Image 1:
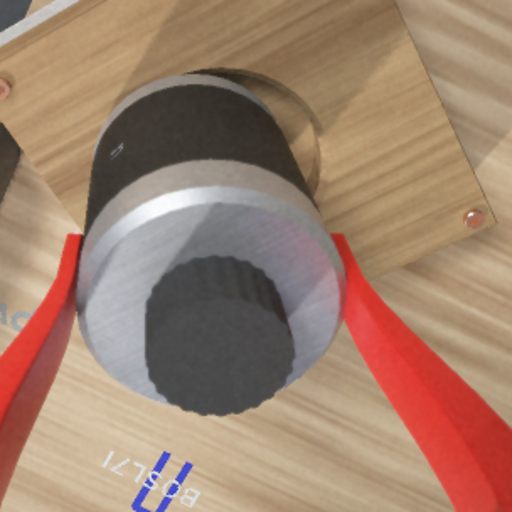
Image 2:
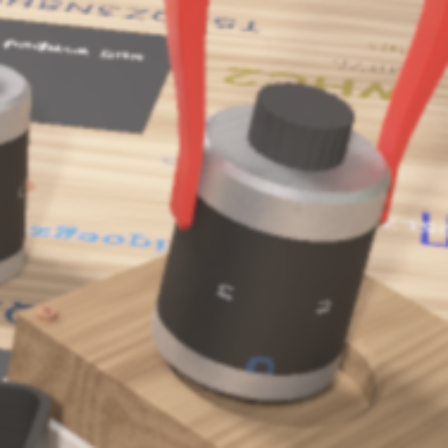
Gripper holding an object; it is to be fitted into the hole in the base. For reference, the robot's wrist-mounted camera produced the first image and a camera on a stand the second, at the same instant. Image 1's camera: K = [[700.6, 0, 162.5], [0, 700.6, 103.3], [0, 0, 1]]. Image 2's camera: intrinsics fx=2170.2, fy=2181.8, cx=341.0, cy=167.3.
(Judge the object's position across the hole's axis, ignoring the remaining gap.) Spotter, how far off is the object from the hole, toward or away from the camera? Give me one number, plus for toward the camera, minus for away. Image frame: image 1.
+5 mm
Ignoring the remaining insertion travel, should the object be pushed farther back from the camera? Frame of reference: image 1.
Yes.
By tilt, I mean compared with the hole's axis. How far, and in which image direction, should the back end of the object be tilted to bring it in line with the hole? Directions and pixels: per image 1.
2.1° to the left
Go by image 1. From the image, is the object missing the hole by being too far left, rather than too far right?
Yes
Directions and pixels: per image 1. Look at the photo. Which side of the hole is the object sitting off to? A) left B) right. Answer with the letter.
A
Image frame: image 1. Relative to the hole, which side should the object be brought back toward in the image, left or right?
Right
